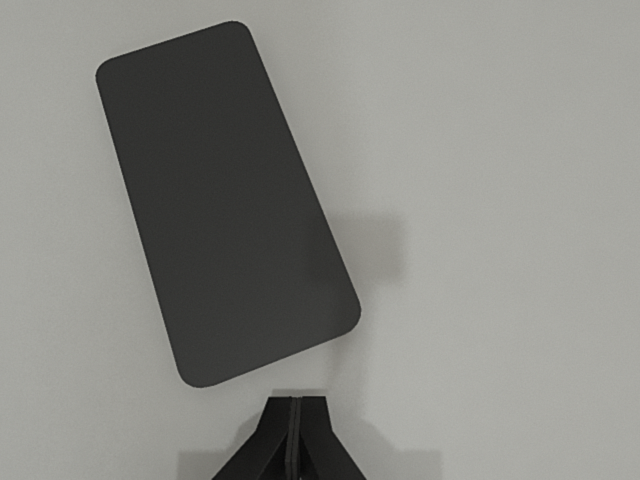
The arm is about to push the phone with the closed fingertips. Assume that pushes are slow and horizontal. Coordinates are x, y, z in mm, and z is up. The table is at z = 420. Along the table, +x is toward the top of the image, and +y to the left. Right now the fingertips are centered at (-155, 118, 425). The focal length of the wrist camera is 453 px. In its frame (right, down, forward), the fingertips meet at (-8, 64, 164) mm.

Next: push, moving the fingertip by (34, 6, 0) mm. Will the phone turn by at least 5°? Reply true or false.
false

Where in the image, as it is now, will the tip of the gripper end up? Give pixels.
(283, 323)
